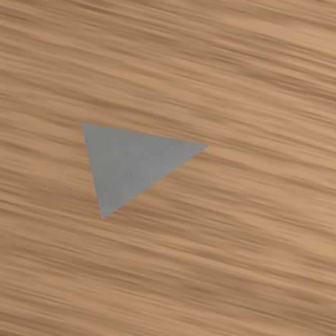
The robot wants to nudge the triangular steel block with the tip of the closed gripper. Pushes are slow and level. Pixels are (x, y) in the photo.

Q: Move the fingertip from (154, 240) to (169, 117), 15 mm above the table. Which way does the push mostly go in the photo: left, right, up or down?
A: up

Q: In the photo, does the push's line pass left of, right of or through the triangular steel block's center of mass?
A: Right of it

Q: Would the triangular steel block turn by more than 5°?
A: Yes
